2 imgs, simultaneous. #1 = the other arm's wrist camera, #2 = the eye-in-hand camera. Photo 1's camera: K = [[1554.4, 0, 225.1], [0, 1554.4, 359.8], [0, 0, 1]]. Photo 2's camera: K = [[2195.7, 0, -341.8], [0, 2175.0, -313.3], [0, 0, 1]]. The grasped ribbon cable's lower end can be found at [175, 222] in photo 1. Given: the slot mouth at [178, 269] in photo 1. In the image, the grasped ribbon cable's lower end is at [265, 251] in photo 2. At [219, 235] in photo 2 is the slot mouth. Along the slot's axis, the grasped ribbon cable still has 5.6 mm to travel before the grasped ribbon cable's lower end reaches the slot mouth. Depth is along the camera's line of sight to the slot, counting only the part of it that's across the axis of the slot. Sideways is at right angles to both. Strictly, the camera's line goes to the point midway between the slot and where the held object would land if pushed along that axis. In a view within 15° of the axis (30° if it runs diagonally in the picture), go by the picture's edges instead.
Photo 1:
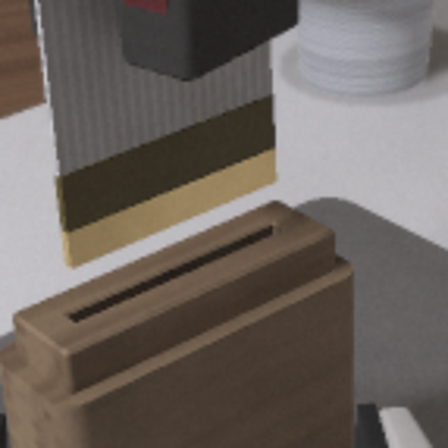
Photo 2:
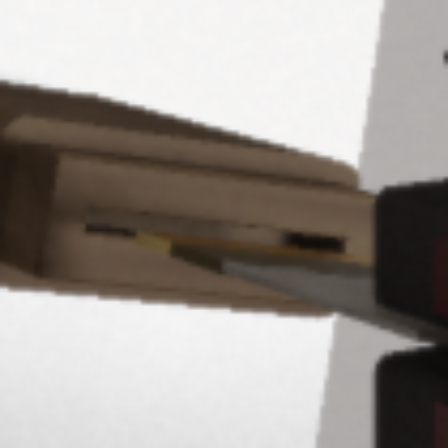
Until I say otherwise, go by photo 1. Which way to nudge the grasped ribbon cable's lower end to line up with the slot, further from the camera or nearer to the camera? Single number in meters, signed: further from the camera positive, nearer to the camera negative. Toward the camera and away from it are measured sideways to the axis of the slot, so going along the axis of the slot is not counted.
0.000

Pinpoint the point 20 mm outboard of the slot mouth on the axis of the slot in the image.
[165, 90]

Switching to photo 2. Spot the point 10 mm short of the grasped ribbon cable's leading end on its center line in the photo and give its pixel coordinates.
[356, 282]

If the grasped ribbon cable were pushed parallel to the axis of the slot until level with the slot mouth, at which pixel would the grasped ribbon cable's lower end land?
[219, 235]

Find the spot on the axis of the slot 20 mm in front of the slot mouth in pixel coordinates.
[400, 296]

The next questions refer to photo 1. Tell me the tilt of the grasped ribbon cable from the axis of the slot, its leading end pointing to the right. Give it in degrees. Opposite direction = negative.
0.0

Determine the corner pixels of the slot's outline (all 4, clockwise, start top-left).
[65, 313], [272, 222], [283, 228], [76, 320]

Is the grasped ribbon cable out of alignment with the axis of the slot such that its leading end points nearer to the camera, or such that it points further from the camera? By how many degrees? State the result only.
0.0 degrees

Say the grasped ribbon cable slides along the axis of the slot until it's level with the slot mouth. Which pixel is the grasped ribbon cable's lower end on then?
[178, 269]

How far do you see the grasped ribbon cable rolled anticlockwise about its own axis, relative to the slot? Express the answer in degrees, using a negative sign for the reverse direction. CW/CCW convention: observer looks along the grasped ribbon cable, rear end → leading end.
0.0

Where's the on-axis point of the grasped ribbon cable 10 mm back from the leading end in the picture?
[168, 132]

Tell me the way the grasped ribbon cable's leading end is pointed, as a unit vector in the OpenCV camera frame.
[0.05, 0.83, 0.56]

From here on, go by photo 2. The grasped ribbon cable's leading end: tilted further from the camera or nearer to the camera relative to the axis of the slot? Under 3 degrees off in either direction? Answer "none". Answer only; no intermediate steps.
none

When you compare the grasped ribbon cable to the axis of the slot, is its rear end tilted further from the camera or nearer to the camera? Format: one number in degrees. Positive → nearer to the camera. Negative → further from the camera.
0.0
